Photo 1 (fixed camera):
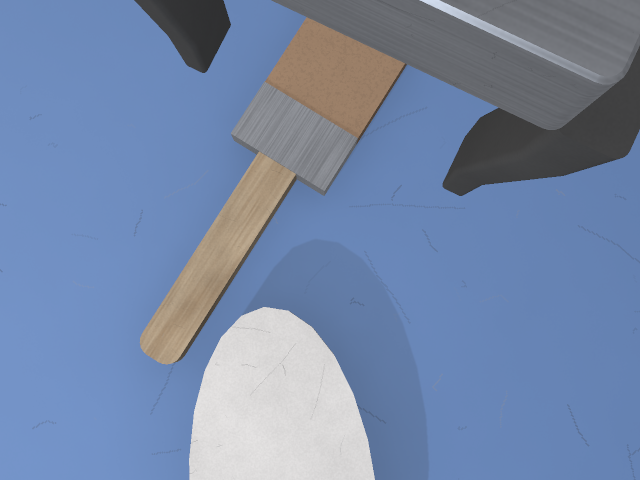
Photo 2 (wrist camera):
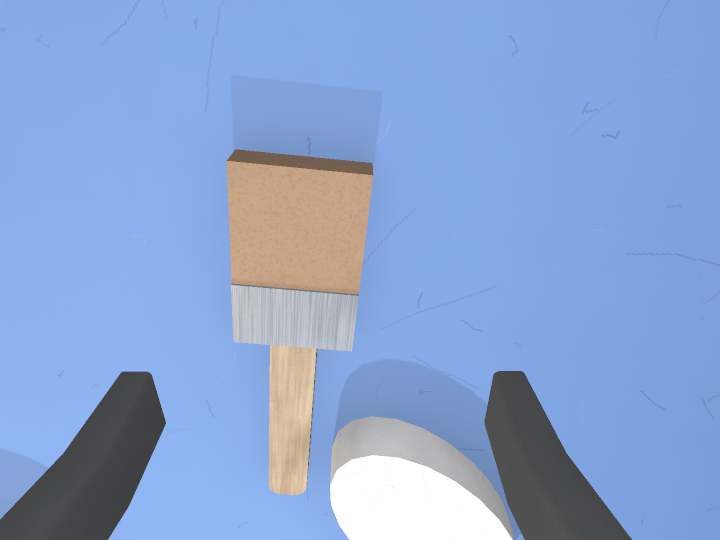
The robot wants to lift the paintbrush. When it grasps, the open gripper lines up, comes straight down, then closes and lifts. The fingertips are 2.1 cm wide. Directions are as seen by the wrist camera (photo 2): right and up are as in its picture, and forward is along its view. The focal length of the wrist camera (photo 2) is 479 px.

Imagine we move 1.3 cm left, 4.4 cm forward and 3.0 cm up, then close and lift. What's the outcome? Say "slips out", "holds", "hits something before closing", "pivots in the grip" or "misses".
holds

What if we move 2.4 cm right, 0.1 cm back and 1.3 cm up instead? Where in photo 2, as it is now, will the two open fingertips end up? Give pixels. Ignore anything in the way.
(245, 355) and (576, 355)

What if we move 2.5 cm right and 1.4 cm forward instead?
(260, 387) and (558, 387)

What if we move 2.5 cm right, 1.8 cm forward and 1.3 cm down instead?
(261, 425) and (551, 425)
